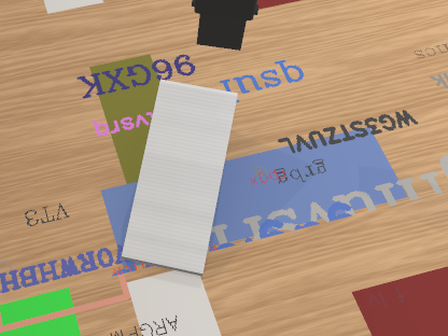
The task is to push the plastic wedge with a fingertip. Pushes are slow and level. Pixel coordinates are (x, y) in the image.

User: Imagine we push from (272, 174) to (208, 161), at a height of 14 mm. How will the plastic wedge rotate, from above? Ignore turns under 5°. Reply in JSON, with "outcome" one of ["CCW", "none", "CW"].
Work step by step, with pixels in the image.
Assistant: In the image, it goes mostly left.
The center of mass is at (184, 159).
The push's line passes through the center of mass.
Pushing left, through the center of mass, slides it with almost no turn.
Answer: {"outcome": "none"}
